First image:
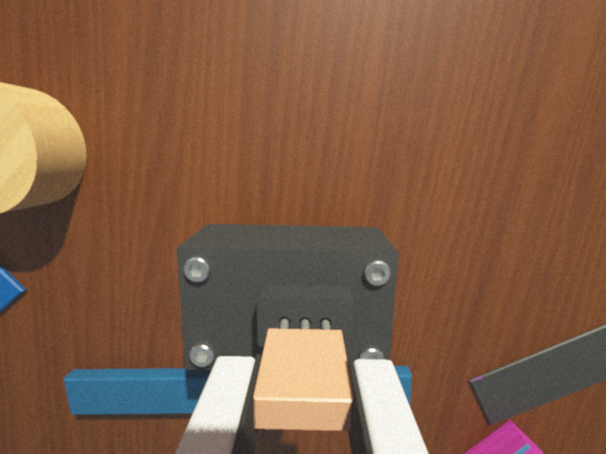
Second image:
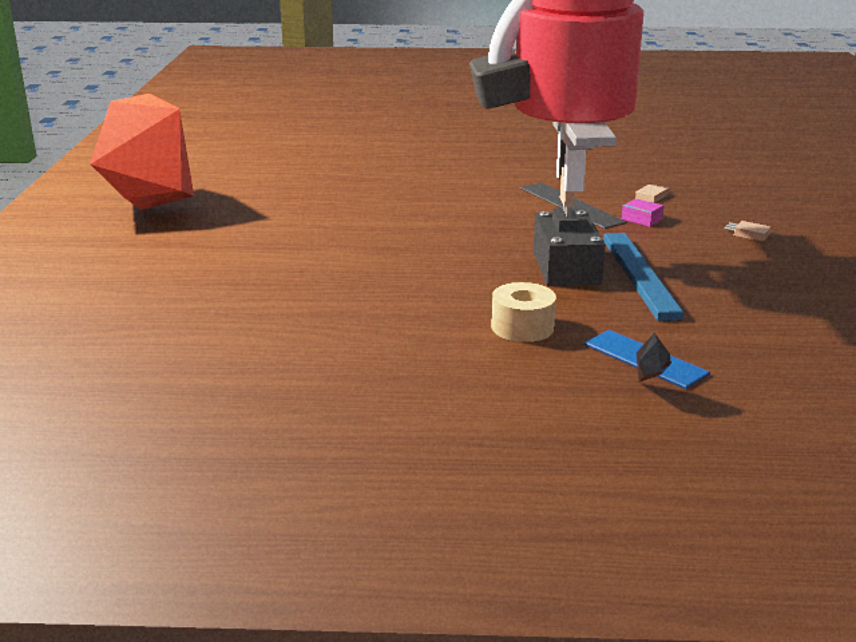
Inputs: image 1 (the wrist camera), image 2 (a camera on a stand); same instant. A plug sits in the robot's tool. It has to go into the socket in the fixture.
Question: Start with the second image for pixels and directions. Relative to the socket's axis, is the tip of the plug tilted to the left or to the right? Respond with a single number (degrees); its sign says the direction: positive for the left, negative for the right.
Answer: 0.0

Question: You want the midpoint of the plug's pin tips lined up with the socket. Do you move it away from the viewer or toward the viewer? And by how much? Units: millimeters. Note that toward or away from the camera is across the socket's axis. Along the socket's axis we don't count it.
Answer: 0.0 mm
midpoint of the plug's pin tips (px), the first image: [305, 323]
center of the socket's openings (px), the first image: [305, 323]
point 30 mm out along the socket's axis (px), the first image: [303, 415]
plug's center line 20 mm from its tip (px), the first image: [304, 375]
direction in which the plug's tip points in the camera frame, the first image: [0.02, -0.23, 0.97]
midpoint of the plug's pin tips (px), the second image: [565, 213]
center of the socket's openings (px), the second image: [566, 214]
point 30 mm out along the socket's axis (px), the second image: [568, 170]
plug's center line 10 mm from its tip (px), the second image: [566, 199]
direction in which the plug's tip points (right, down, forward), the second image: [0.00, 0.89, 0.45]
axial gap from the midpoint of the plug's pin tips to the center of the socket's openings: 0.2 mm
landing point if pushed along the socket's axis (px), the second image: [565, 214]
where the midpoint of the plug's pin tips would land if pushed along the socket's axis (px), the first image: [305, 322]
